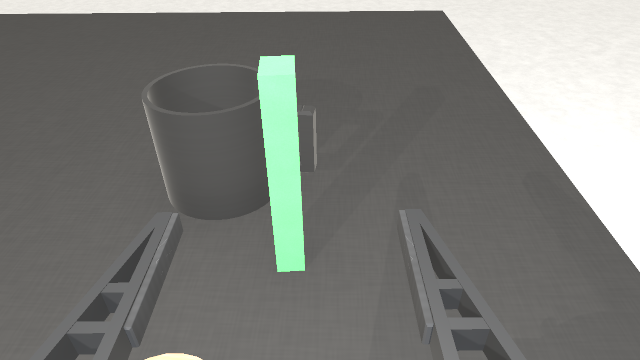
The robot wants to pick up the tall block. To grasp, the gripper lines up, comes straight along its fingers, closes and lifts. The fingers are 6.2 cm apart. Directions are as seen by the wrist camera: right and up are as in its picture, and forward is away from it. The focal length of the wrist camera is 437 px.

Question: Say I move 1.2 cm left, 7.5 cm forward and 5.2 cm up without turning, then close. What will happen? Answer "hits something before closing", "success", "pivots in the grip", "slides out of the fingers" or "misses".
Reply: success

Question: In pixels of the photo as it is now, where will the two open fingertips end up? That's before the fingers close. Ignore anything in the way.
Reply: [208, 92] and [343, 90]
